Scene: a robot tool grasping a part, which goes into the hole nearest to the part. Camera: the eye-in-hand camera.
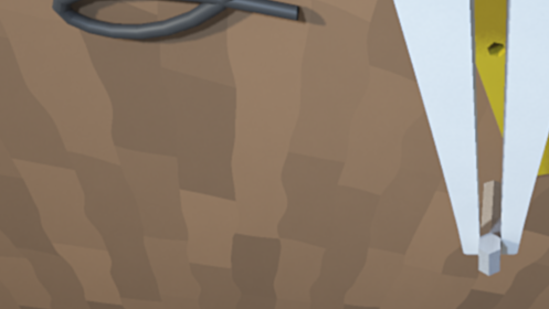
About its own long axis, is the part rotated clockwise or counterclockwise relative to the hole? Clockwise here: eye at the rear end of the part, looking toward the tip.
Clockwise
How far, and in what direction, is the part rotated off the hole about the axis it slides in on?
15 degrees clockwise
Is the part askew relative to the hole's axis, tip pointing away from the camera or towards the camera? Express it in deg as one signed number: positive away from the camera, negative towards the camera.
-1
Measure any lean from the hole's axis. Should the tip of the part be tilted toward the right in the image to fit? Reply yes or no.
no
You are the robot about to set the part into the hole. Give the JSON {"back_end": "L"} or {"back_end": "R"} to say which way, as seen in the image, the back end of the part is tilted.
{"back_end": "L"}
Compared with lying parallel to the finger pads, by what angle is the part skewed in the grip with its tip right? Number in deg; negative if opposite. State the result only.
3
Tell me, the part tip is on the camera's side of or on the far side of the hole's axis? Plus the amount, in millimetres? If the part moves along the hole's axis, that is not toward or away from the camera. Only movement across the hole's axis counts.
Camera's side, 6.6 mm
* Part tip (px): (493, 186)
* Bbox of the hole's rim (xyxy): [487, 42, 505, 56]
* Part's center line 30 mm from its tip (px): (489, 258)
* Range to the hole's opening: 26.4 cm
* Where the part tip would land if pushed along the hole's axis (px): (493, 37)
